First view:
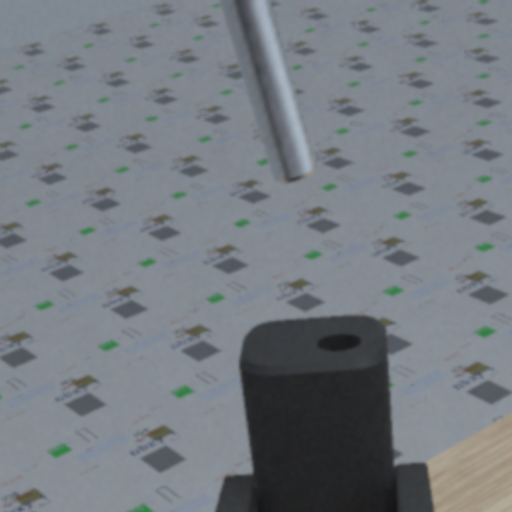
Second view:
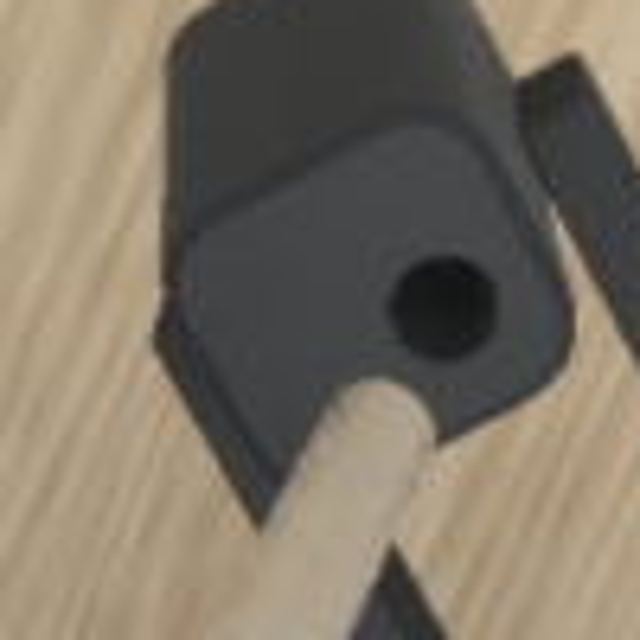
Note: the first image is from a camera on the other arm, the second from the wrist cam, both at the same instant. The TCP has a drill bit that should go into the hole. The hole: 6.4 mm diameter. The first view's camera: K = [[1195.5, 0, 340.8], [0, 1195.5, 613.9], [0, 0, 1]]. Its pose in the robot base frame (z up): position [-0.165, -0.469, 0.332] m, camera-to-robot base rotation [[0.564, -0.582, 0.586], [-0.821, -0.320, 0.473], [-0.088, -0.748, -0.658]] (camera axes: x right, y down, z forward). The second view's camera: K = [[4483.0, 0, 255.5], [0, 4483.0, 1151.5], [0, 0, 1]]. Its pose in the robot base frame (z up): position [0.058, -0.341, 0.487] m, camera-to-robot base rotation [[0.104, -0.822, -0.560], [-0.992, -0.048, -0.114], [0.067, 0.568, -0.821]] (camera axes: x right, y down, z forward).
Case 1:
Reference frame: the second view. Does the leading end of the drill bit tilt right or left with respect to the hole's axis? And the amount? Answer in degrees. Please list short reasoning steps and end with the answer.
Leading end at (379, 431)
20 mm back along its center line: (307, 576)
If it were straight, that would be at (396, 565)
The difference has a component of 89.4 px left
At about 20.53 px/mm, that's 89.4 / 20.53 = 4.4 mm
Its tail end leans asin(4.4 / 20) = 13° that way, so its leading end points right
Answer: 13° right
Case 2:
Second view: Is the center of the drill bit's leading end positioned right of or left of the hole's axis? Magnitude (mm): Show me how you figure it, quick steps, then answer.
Leading end at (379, 431), hole at (444, 309)
Gap along the axis ≈ 22.0 mm
Pushed straight in, it lands at (364, 304)
Its miss has a component of 78.3 px left
Scale that way ≈ 17.59 px/mm
Offset = 78.3 / 17.59 = 4.5 mm
Answer: 4.5 mm left
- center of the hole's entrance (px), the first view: (339, 342)
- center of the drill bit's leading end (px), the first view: (297, 177)
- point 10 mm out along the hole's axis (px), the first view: (333, 271)
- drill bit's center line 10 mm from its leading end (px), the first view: (273, 98)
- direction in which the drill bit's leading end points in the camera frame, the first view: [0.28, 0.83, 0.47]
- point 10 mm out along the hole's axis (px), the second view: (453, 364)
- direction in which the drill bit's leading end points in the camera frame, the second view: [0.20, -0.49, 0.85]
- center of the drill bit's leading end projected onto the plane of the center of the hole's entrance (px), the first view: (312, 337)
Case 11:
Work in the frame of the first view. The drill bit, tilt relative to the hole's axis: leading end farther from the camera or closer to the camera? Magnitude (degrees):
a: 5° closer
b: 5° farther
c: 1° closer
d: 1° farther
a
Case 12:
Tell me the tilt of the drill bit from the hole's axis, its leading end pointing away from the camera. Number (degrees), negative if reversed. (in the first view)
-5
